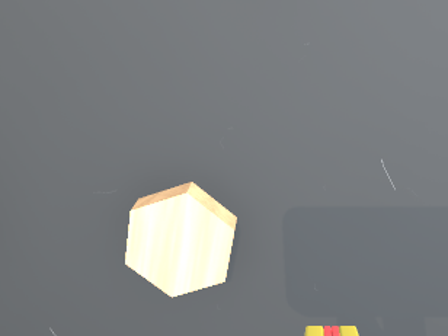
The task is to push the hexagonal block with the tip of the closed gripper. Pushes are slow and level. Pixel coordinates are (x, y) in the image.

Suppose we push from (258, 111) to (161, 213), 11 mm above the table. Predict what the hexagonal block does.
It slides, and turns counterclockwise by about 35° (seen from above).
